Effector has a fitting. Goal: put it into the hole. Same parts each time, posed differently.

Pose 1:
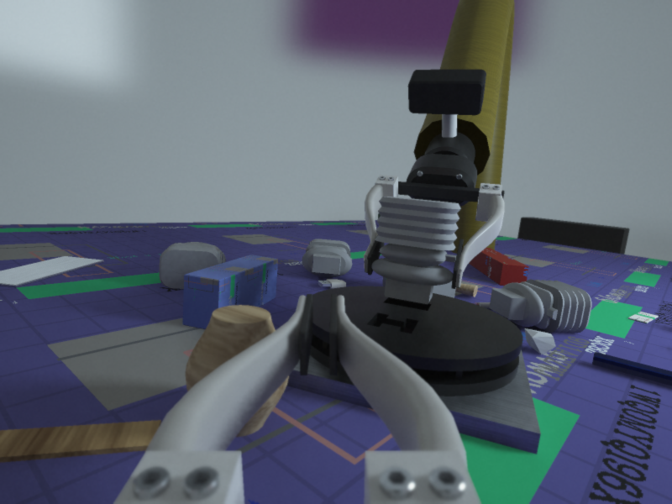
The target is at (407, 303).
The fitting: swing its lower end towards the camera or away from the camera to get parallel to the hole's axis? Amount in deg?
0 deg
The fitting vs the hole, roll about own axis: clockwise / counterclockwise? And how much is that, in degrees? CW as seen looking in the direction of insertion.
0 deg
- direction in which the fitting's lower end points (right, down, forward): [-0.09, 0.98, 0.16]
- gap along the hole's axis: 4.4 mm

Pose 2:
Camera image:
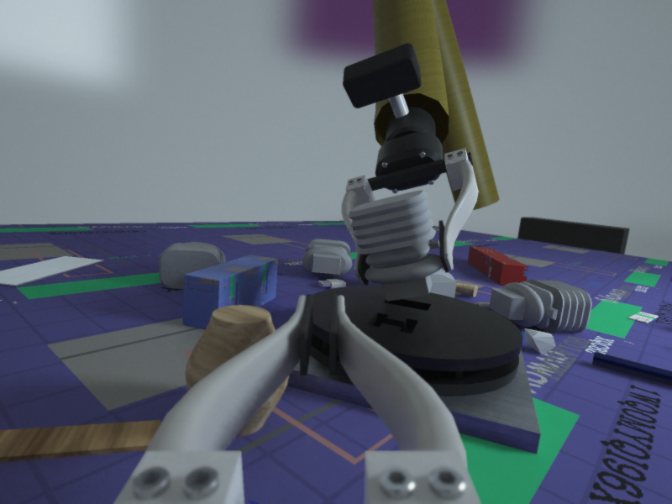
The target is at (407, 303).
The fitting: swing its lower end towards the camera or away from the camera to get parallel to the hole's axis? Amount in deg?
7 deg towards
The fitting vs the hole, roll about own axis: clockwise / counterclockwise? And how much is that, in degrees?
0 deg
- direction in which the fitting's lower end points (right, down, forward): [0.27, 0.94, 0.19]
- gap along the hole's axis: 6.2 mm

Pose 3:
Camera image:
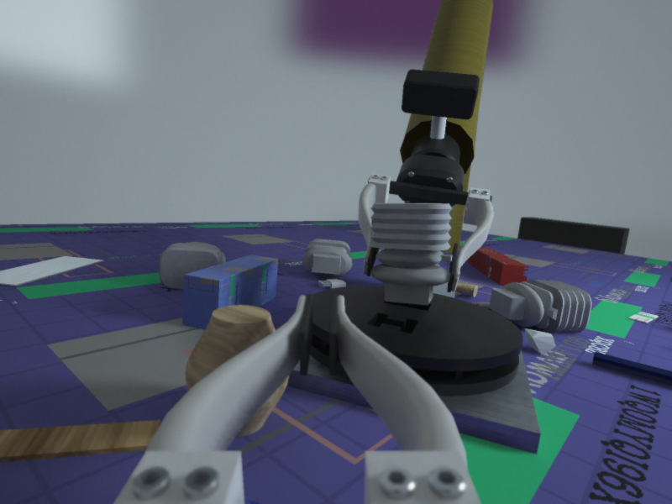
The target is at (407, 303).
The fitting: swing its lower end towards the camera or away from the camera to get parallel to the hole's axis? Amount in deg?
1 deg away
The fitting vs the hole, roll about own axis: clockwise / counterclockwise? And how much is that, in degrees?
1 deg clockwise
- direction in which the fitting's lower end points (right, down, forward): [0.00, 0.99, 0.13]
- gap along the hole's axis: 1.5 mm

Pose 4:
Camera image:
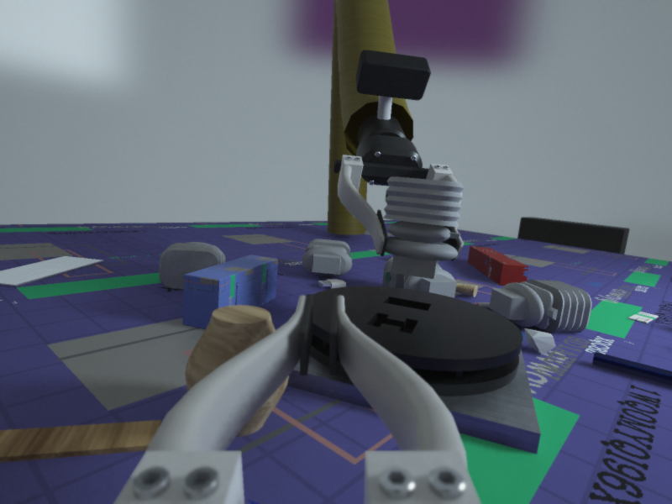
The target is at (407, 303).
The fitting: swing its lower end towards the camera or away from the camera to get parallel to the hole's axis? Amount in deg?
1 deg away
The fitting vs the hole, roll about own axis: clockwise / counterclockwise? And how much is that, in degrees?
2 deg counterclockwise
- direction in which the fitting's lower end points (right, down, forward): [-0.10, 0.98, 0.14]
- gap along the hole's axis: 18.2 mm

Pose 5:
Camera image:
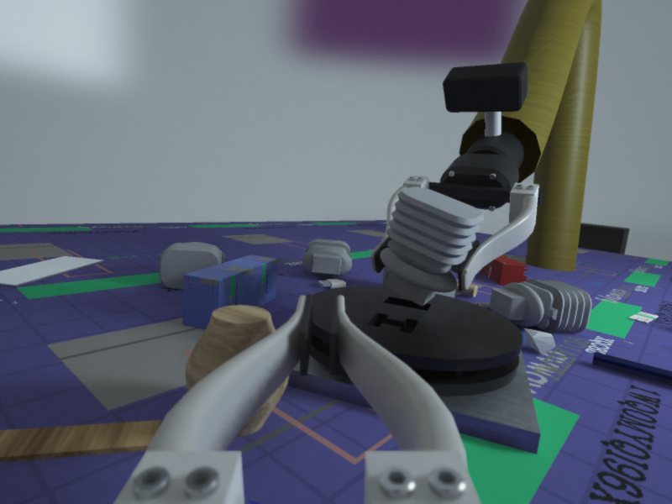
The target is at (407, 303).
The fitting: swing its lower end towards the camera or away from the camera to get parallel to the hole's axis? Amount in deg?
14 deg towards
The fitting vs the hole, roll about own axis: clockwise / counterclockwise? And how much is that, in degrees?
14 deg clockwise
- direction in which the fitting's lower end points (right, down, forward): [-0.23, 0.88, 0.42]
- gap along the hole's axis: 8.3 mm

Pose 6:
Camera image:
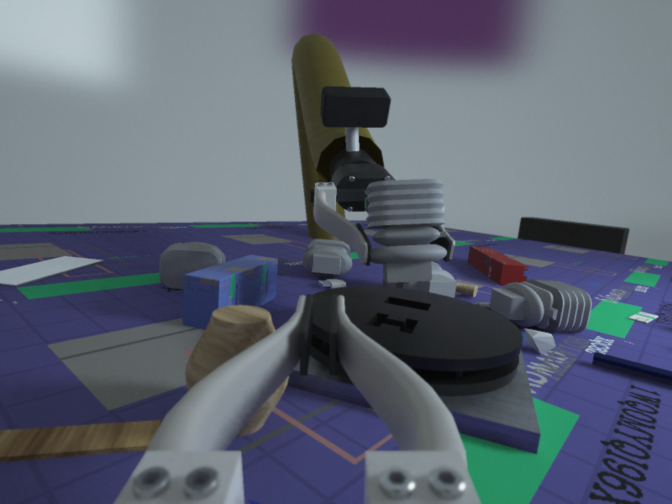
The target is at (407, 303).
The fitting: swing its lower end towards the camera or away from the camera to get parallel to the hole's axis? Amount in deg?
8 deg away
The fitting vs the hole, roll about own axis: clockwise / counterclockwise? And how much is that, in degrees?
21 deg counterclockwise
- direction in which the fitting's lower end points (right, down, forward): [0.04, 1.00, -0.01]
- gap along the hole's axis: 15.6 mm

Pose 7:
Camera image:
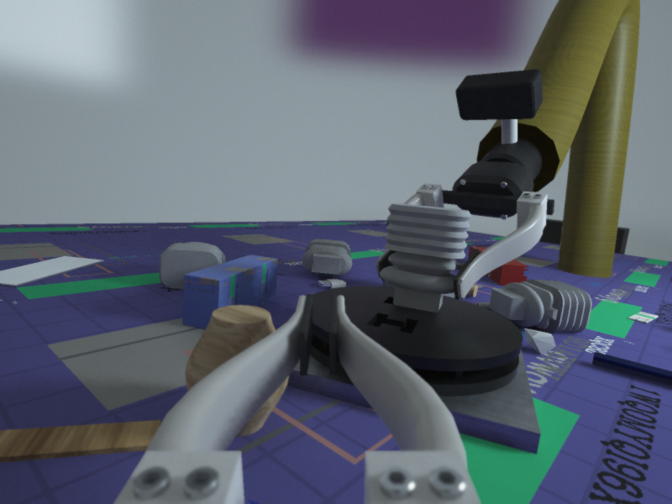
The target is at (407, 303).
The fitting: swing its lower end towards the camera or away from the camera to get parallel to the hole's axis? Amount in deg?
0 deg
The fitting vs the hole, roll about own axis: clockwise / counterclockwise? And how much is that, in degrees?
1 deg clockwise
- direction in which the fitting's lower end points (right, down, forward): [-0.09, 0.98, 0.16]
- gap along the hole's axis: 0.2 mm

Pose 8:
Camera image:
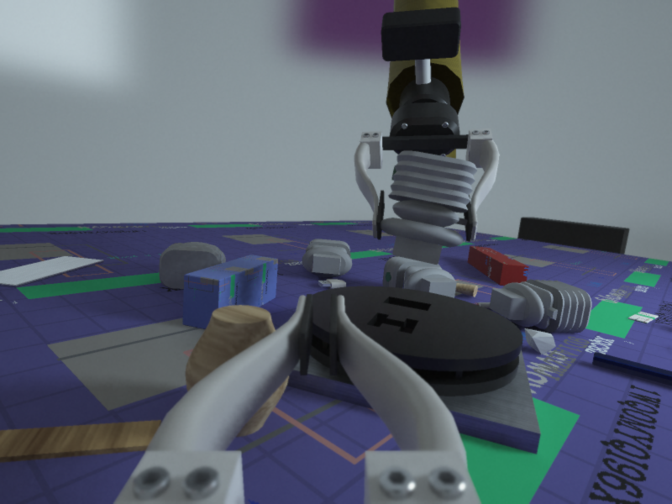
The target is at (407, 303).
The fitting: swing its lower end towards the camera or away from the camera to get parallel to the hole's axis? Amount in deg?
8 deg away
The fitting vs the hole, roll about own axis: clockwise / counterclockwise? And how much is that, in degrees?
9 deg counterclockwise
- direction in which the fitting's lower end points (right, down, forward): [-0.21, 0.98, 0.05]
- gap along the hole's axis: 32.4 mm
